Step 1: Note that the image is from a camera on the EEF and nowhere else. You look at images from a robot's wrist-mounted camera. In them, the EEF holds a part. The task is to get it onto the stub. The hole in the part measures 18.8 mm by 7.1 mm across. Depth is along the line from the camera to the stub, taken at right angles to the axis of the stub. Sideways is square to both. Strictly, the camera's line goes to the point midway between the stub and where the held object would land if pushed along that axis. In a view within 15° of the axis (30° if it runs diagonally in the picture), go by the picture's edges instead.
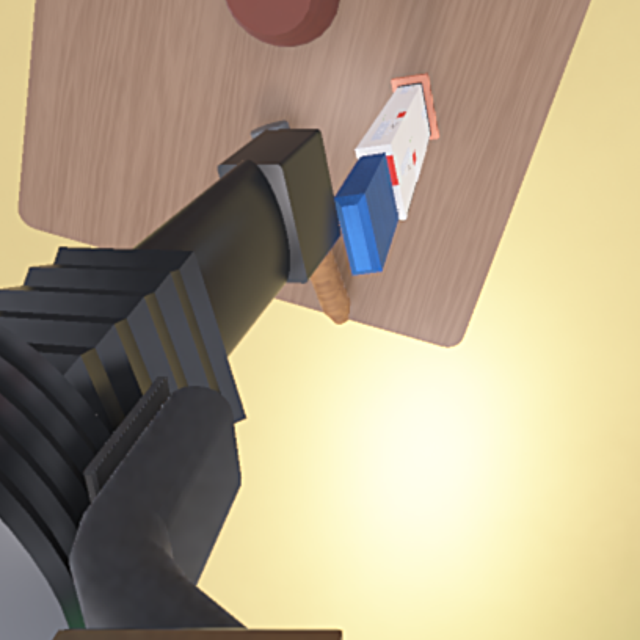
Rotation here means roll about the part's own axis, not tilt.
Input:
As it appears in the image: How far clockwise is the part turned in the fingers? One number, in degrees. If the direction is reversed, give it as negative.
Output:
-5

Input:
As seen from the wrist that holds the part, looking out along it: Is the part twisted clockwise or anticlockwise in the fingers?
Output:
Anticlockwise

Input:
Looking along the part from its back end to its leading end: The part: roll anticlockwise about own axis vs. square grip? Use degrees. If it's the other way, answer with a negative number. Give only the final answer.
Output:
5
